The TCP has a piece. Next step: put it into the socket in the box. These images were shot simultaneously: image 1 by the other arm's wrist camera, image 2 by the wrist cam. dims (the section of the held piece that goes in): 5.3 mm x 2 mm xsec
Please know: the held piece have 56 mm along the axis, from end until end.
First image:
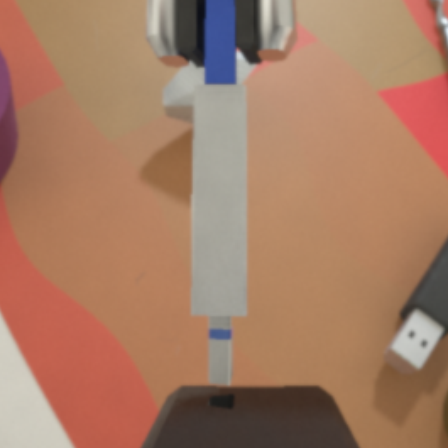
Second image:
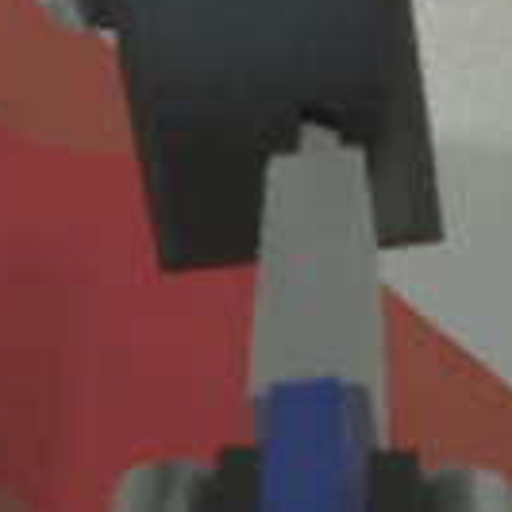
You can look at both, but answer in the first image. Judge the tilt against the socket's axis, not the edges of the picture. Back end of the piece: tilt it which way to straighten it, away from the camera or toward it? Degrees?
Toward the camera, 5°

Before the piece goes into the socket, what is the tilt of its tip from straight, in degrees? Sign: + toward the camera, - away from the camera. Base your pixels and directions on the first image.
+5°

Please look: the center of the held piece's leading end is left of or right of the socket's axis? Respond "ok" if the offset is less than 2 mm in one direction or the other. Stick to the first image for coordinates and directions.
ok

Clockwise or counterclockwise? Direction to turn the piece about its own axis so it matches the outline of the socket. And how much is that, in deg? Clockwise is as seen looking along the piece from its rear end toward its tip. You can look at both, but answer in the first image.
0 degrees
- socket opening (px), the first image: (221, 401)
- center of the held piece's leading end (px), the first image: (220, 381)
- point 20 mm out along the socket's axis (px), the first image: (221, 192)
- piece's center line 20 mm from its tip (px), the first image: (221, 174)
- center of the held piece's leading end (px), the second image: (325, 160)
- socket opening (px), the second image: (325, 146)
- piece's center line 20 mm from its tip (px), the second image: (322, 355)
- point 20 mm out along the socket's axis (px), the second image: (315, 304)
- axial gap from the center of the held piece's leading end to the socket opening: 0.20 cm
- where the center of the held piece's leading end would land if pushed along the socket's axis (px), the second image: (326, 147)
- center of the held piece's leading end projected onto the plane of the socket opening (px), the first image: (220, 400)

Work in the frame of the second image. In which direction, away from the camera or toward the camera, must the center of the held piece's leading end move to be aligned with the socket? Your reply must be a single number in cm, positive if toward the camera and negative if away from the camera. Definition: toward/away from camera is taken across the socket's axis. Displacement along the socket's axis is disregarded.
0.01
